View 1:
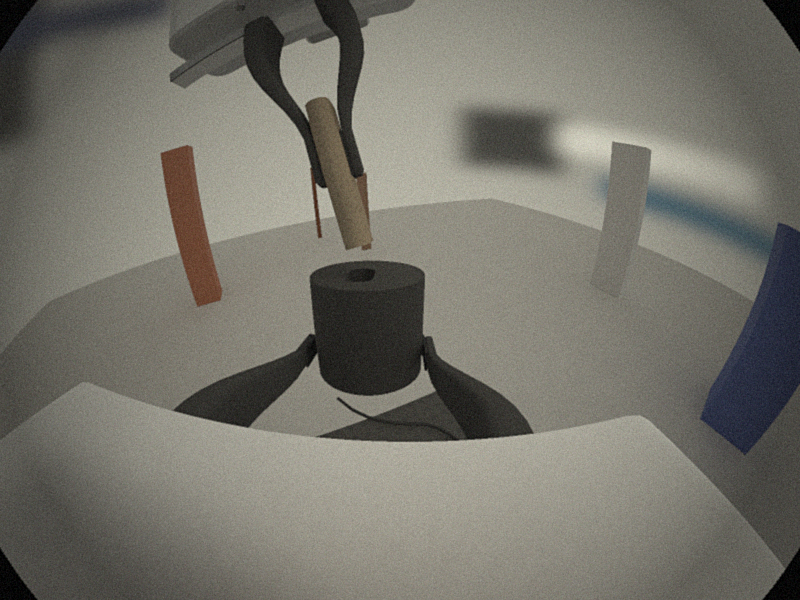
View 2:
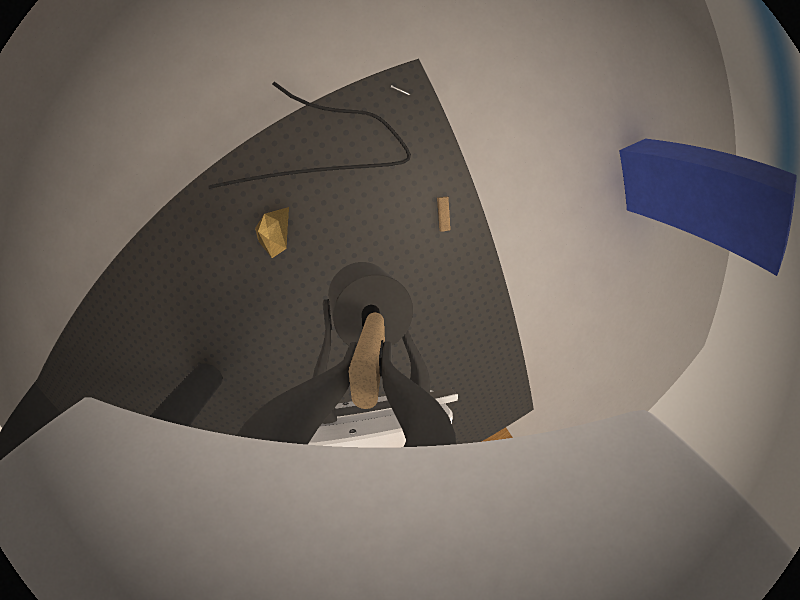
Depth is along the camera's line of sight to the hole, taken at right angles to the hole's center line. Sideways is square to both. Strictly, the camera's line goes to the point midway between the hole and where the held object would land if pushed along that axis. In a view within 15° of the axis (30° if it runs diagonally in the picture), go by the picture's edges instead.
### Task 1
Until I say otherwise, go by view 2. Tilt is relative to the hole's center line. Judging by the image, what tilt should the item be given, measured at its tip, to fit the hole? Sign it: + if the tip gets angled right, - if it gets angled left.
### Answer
-13°
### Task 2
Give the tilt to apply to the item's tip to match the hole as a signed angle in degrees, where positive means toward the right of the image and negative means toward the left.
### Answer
-13°
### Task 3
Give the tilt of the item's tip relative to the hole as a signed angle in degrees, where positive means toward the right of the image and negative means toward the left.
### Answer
+13°
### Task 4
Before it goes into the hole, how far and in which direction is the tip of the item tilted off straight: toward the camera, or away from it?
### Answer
11° away from the camera
